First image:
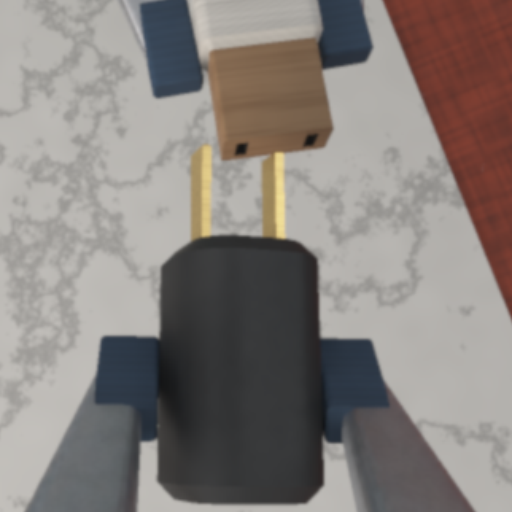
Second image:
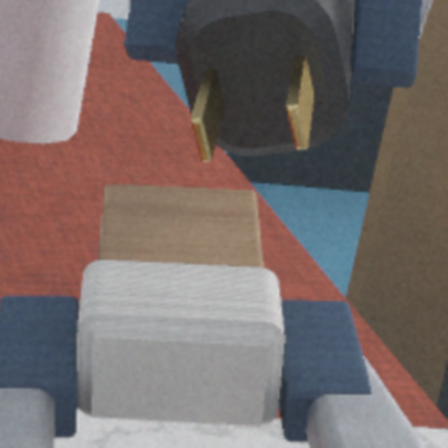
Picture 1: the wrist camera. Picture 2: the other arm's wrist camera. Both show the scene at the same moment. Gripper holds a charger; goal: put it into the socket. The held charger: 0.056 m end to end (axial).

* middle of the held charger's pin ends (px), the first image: [237, 152]
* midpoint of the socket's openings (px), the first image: [276, 144]
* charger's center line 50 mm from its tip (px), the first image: [238, 463]
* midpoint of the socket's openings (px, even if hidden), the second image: [178, 225]
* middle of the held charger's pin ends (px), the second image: [248, 134]
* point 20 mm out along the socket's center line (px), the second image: [178, 149]
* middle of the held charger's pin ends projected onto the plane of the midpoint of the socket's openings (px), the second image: [249, 150]
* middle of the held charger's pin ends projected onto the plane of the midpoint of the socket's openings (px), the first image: [233, 129]

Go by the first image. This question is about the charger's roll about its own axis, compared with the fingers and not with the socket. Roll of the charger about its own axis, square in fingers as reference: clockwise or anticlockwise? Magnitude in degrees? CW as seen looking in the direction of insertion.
clockwise, 16 degrees

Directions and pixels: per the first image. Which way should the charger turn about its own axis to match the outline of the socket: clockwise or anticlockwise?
anticlockwise

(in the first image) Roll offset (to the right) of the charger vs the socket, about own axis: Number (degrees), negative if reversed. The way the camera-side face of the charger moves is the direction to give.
16

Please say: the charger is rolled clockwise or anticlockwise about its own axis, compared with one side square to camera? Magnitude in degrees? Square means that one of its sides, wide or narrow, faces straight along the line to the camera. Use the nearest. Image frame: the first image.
clockwise, 20 degrees

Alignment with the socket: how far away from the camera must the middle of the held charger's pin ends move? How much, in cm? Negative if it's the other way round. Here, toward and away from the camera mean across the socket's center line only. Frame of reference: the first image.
1.27

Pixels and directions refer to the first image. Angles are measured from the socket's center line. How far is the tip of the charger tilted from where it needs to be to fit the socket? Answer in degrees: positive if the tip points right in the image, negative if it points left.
+8°

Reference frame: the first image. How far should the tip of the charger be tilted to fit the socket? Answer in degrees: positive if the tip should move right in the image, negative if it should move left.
-8°

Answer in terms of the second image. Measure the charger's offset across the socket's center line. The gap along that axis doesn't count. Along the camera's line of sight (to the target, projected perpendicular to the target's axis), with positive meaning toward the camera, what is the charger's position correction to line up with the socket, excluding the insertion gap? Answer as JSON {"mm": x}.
{"mm": -10.8}

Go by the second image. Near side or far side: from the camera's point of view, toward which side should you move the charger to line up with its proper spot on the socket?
Far side
